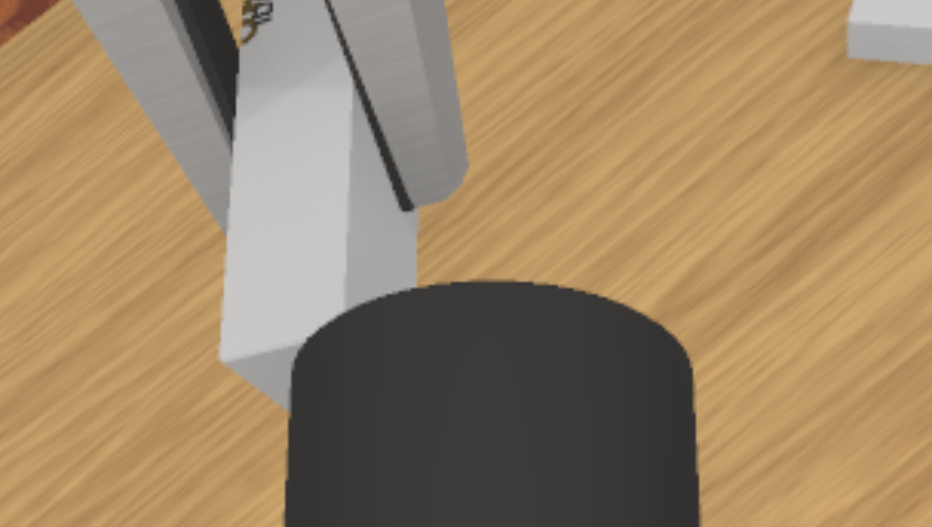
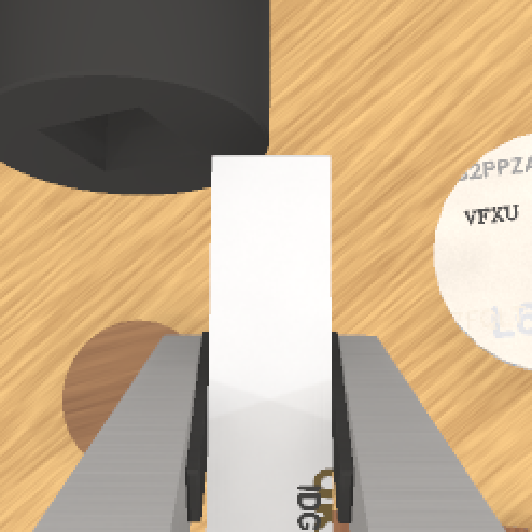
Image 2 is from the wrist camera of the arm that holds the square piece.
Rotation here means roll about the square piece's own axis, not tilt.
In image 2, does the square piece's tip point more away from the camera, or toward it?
Away
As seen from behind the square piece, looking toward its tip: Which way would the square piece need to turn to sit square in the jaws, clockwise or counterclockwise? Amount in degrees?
0.0°
